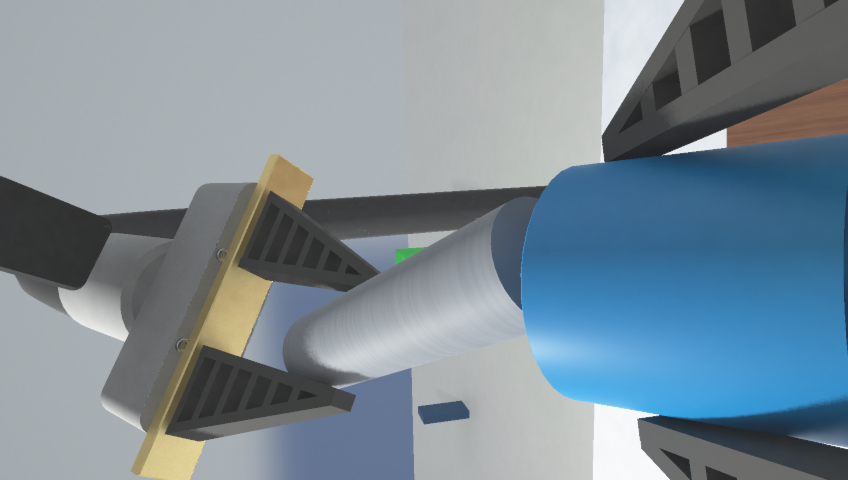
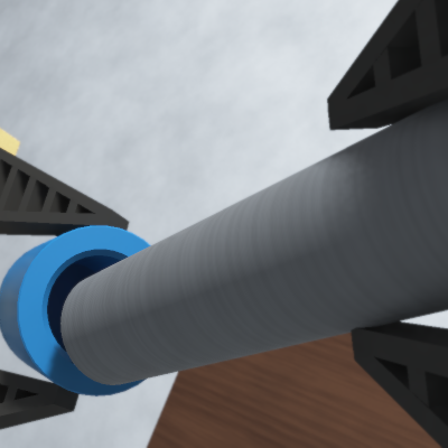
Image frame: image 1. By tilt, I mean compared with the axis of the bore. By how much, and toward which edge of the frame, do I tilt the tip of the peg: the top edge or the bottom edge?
17° toward the bottom edge

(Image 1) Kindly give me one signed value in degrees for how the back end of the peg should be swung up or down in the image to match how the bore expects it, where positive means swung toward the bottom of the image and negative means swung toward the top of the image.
-17°

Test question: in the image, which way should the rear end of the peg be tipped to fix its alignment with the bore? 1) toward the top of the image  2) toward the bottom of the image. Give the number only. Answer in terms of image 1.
1

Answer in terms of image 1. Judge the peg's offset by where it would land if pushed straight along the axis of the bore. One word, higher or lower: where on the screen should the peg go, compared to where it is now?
lower

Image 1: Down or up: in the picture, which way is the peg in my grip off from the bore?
up

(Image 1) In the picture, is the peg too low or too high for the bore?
It's too high in the picture.

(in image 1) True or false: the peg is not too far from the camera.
False

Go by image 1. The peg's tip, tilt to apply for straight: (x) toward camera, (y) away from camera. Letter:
y
